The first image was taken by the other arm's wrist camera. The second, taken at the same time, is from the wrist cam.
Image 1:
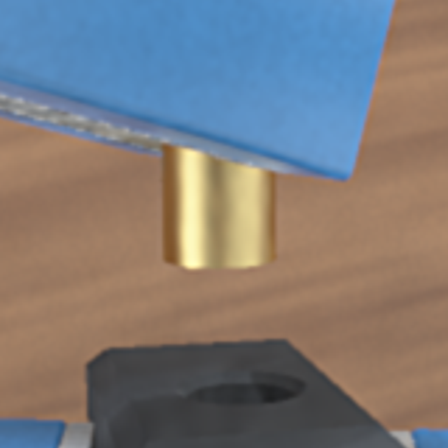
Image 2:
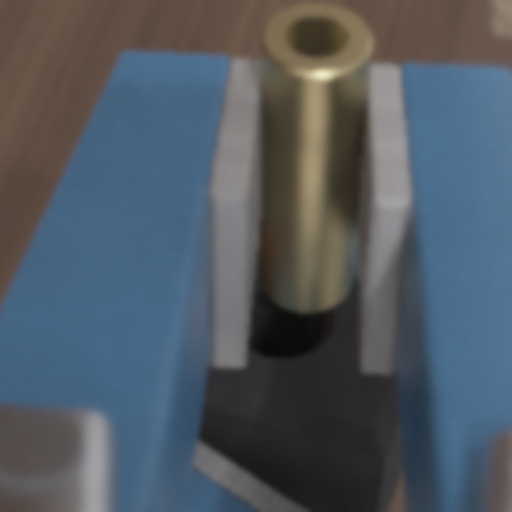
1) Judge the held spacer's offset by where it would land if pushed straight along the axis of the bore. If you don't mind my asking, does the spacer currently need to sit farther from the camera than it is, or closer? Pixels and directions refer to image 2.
farther
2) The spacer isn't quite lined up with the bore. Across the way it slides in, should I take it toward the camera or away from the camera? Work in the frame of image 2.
away
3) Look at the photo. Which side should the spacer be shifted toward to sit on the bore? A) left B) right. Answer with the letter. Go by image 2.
A
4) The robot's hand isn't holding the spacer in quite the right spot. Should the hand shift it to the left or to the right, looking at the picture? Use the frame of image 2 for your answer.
It should shift it to the left.
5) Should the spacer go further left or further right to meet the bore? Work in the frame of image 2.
left
